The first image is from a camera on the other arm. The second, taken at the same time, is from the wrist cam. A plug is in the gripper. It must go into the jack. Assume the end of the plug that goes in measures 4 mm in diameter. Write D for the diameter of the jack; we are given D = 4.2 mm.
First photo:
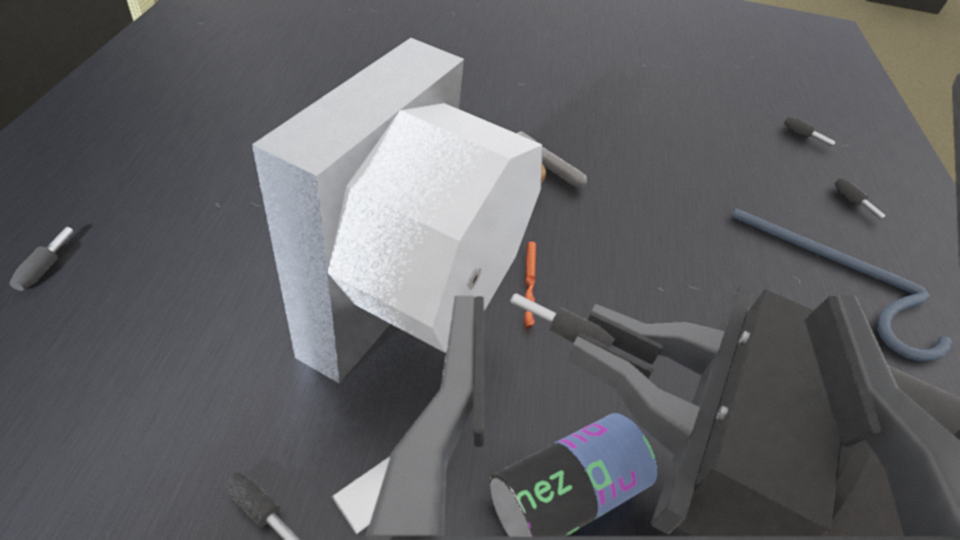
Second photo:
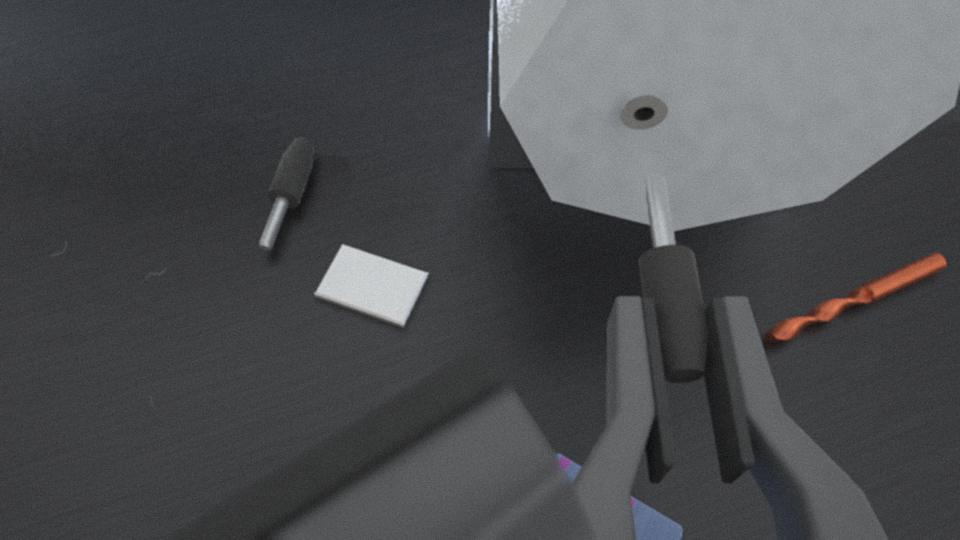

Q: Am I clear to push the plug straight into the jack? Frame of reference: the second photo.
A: Yes. It's lined up and straight, so guide it straight in.
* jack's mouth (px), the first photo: (475,279)
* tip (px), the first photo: (512,297)
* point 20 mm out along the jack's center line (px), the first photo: (521,302)
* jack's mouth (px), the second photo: (644,113)
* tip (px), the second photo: (654,178)
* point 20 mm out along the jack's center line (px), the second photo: (656,194)
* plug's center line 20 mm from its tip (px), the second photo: (667,268)
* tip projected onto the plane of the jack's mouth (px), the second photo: (644,114)
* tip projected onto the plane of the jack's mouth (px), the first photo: (475,279)

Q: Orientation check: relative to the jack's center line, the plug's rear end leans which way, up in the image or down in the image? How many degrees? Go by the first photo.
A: 0 degrees

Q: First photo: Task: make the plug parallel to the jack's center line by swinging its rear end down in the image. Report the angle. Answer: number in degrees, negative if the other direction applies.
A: 0

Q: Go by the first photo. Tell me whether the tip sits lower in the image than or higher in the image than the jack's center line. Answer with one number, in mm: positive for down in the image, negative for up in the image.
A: 0.0
